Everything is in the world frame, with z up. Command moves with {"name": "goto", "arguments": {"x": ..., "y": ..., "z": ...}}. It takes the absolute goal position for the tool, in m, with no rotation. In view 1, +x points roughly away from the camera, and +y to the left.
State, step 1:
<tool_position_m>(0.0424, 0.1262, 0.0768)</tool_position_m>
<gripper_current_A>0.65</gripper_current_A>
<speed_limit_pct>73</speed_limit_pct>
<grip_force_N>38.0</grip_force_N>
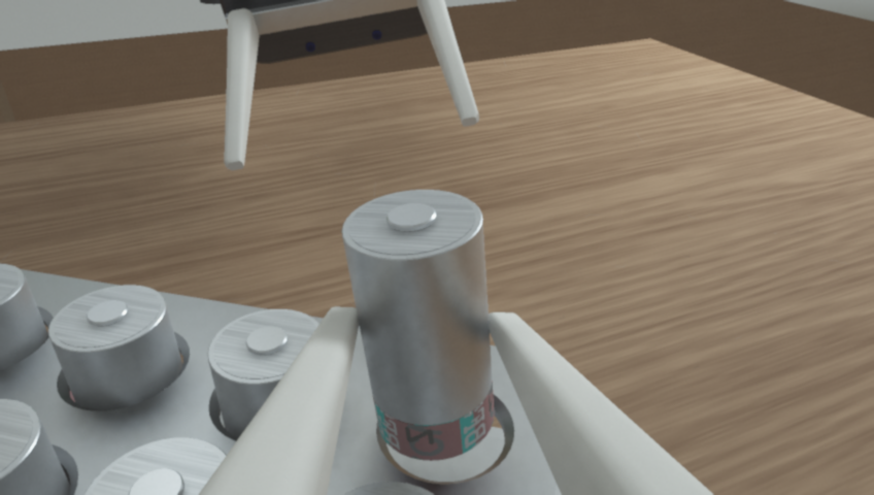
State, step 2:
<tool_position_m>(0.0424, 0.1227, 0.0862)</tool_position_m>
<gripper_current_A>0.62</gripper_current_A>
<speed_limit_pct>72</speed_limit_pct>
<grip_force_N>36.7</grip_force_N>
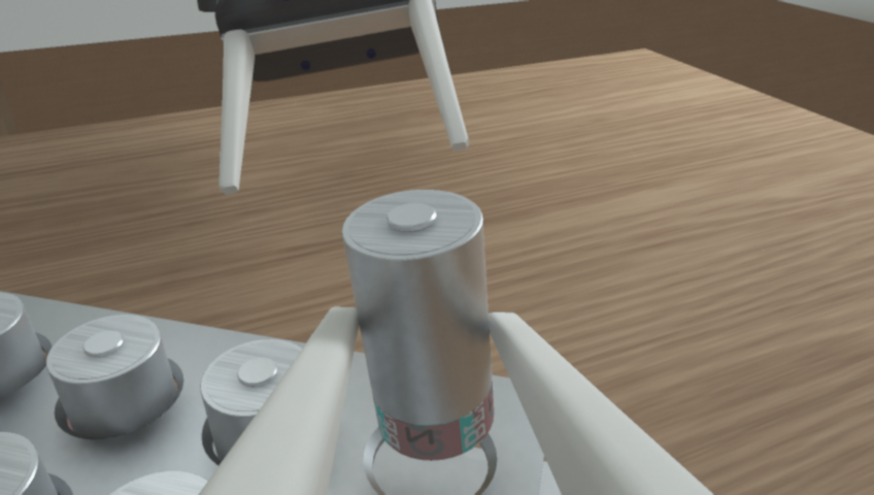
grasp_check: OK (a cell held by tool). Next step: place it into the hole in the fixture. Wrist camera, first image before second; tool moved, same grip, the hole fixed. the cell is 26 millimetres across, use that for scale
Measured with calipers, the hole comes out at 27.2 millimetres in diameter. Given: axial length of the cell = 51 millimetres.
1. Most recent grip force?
36.7 N
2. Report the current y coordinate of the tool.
0.1227
